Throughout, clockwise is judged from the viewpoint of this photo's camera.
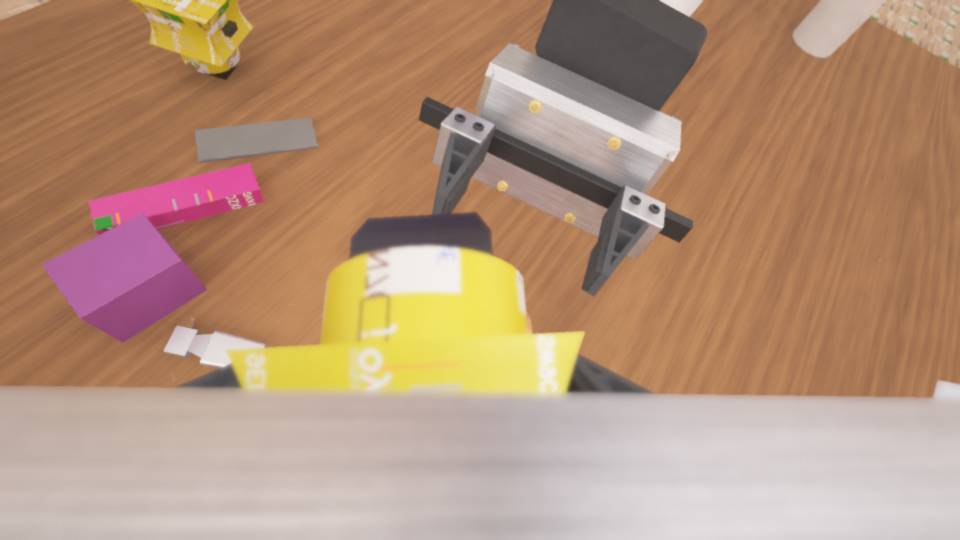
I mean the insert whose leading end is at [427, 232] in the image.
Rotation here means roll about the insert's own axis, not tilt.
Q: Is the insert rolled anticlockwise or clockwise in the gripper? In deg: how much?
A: Anticlockwise, 8°
